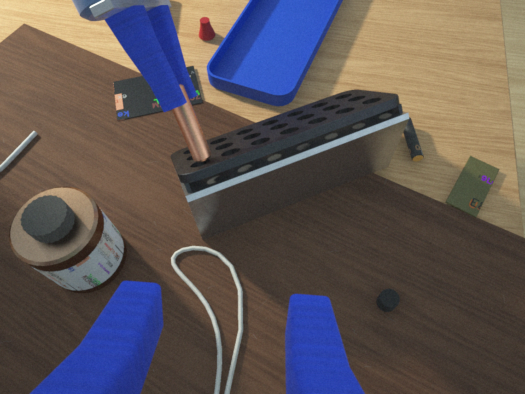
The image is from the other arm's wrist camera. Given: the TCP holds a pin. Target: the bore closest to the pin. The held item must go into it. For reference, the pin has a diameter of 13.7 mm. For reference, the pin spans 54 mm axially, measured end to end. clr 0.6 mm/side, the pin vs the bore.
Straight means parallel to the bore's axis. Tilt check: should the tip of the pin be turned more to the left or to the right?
left

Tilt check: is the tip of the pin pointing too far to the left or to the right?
right

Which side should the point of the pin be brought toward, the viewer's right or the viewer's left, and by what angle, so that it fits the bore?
The viewer's left, 3°

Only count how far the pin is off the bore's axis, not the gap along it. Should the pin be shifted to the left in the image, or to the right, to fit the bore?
It should be shifted to the left.
